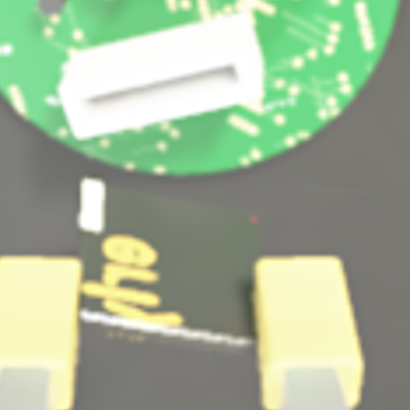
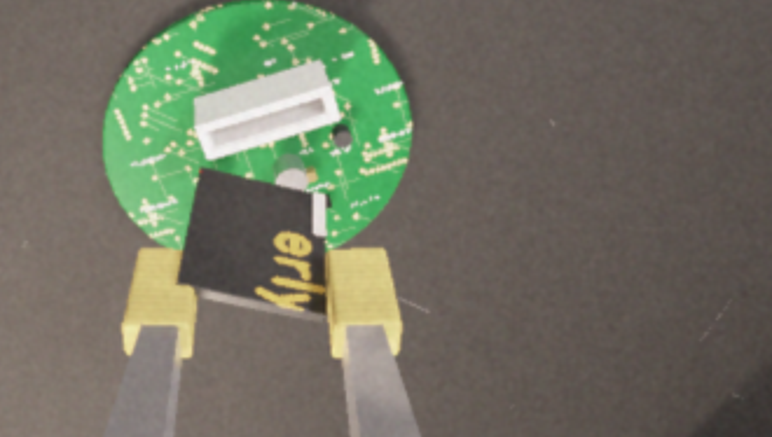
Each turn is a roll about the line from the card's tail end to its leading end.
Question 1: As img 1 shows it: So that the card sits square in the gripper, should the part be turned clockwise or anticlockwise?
anticlockwise
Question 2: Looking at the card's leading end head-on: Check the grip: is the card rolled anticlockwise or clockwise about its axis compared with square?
anticlockwise
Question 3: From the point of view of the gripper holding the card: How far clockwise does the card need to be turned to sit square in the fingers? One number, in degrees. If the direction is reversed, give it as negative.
-14
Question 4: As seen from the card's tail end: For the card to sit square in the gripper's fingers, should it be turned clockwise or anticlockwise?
anticlockwise
